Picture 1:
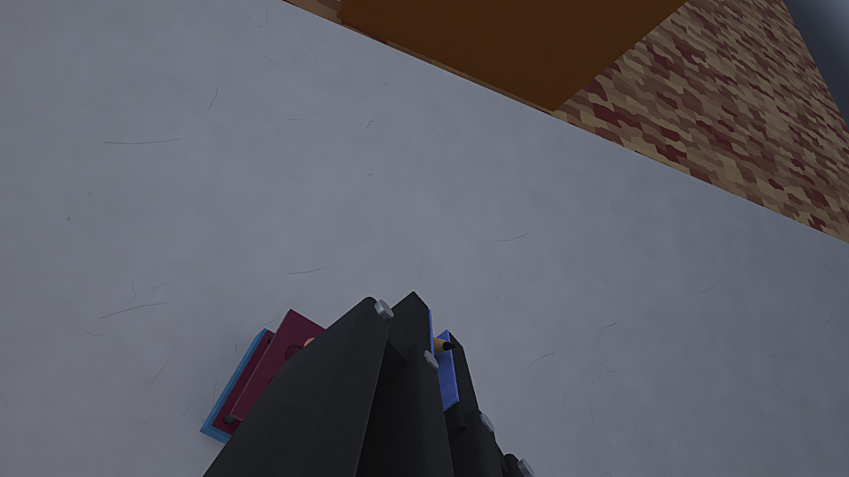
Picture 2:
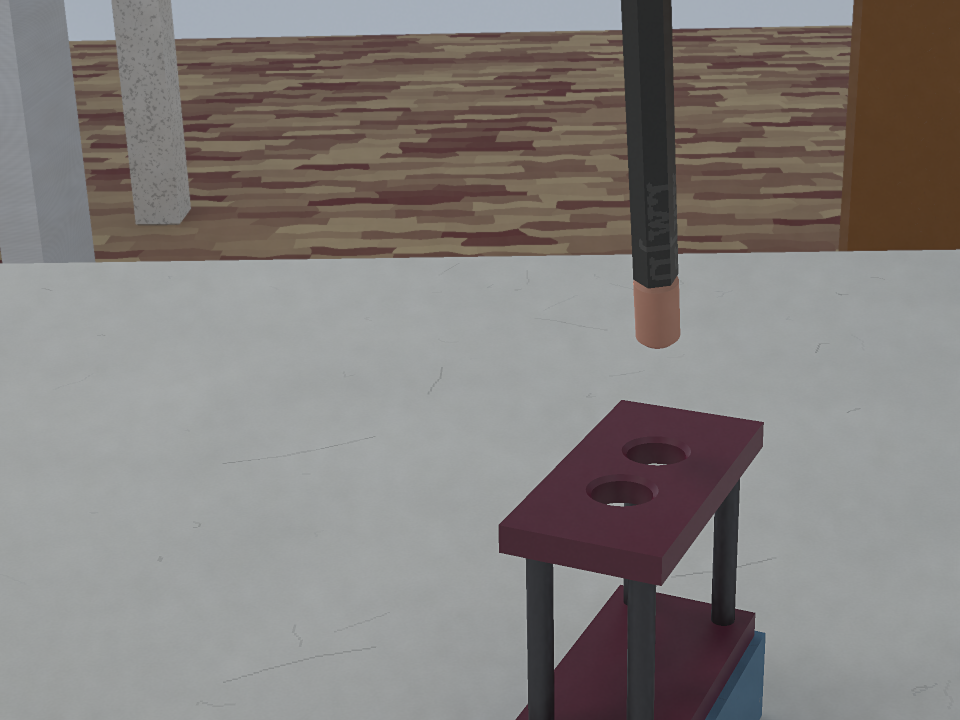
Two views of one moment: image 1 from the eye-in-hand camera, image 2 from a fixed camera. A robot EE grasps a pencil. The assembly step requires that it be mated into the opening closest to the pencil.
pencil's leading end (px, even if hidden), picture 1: [312, 346]
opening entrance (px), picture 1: [296, 355]
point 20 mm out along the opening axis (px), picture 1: [309, 346]
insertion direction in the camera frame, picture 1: [-0.51, 0.39, 0.76]
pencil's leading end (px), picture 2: [658, 339]
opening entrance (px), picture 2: [656, 450]
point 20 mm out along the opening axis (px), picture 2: [657, 355]
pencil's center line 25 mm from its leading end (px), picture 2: [654, 225]
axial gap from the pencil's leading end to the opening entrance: 23.6 mm
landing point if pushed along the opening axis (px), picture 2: [656, 452]
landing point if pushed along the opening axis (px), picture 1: [296, 356]
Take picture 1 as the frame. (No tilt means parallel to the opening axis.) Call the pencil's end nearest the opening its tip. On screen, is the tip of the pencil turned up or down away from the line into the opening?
up
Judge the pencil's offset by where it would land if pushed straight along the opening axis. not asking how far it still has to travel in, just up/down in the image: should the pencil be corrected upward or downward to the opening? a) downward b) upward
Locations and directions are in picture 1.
b
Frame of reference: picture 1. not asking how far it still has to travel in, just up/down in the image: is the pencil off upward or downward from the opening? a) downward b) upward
a
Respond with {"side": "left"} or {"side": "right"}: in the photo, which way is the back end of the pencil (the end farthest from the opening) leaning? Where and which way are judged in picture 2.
{"side": "left"}
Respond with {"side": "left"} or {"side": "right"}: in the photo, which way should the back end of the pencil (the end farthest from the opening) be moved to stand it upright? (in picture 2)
{"side": "right"}
